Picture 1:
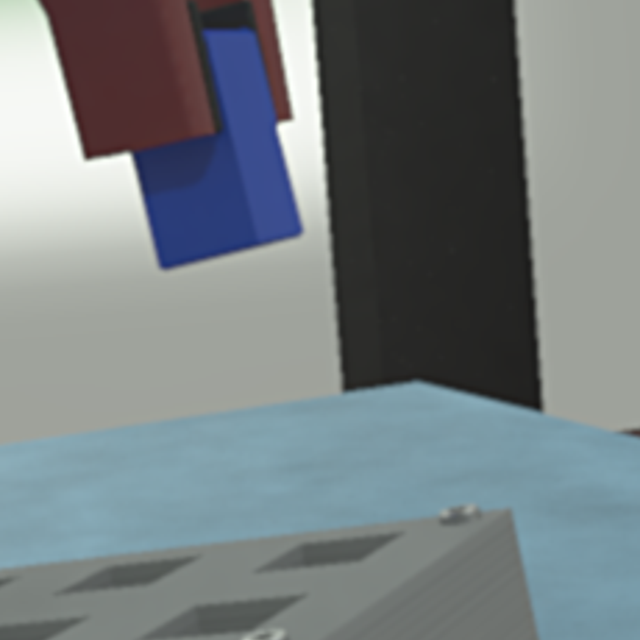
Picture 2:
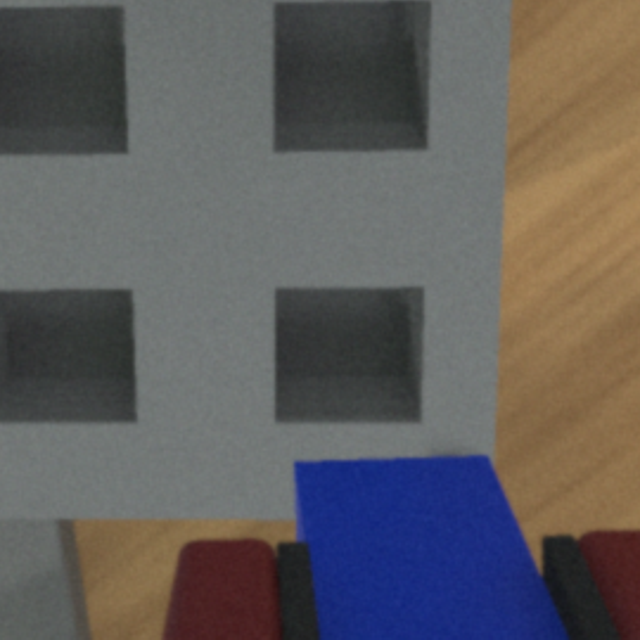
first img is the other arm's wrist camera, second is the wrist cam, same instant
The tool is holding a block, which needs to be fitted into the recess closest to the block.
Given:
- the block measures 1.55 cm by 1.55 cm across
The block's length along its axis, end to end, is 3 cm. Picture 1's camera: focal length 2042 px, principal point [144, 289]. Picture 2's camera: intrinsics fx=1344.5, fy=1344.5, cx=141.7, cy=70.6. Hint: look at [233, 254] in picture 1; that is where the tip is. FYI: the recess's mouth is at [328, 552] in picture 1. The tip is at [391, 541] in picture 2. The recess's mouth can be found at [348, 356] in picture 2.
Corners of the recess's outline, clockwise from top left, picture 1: [249, 573], [300, 543], [406, 531], [359, 561]
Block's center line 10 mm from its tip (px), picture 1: [215, 183]
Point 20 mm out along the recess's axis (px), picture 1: [298, 411]
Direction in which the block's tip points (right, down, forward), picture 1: [0.25, 0.97, 0.01]
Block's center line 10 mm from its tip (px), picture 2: [410, 614]
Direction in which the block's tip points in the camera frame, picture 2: [0.04, -0.20, 0.98]
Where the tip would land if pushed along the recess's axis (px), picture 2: [341, 321]
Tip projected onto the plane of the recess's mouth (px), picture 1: [298, 557]
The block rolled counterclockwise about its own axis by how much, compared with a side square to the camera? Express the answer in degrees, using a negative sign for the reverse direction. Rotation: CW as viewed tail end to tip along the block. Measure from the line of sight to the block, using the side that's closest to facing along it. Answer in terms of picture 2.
-12
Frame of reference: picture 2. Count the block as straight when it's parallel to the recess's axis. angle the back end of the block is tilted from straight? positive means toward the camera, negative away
+2°
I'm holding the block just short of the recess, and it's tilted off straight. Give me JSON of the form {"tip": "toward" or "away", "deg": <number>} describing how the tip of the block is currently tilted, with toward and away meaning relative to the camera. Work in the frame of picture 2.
{"tip": "away", "deg": 2}
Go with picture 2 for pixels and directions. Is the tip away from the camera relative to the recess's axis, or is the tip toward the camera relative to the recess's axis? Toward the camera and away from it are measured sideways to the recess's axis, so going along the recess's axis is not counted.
Toward
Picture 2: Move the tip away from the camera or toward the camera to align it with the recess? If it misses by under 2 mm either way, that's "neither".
Away
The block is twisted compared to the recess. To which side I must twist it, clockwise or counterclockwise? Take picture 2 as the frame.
Clockwise
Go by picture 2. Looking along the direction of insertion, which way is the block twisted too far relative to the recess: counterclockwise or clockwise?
counterclockwise
